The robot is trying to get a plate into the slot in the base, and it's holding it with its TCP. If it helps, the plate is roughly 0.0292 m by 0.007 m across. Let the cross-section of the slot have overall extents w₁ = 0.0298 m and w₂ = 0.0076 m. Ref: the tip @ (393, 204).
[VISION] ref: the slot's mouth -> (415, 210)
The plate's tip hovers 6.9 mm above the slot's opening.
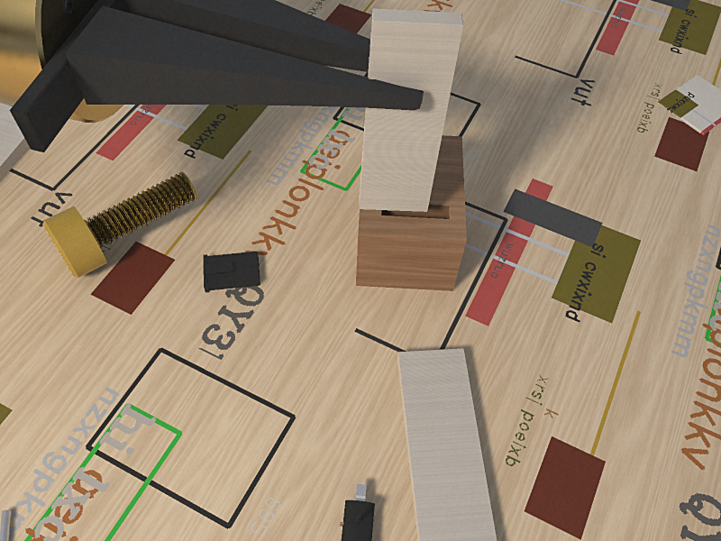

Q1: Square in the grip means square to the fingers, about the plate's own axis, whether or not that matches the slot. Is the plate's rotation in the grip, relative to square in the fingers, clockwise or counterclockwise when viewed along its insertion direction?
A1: Counterclockwise
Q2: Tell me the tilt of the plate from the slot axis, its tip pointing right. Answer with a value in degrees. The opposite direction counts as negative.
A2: -1
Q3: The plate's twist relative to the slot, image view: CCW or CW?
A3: CCW
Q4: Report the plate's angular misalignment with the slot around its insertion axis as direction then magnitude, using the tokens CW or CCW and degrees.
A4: CCW 2
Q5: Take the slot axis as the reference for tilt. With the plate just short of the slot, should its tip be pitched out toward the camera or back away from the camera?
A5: Back away from the camera
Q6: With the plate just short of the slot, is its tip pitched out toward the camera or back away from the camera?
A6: Out toward the camera
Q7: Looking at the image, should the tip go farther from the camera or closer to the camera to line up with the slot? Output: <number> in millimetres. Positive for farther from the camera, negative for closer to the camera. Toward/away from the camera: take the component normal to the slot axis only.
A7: +4.1
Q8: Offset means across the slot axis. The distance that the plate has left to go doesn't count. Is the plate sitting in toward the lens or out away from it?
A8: in
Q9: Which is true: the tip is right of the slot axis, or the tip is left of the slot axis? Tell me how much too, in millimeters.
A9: left, 10.1 mm
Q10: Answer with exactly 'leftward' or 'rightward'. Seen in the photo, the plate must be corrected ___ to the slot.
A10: rightward
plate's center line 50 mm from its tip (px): (404, 115)
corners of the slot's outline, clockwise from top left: (382, 201), (449, 205), (449, 218), (381, 215)
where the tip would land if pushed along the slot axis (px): (391, 214)
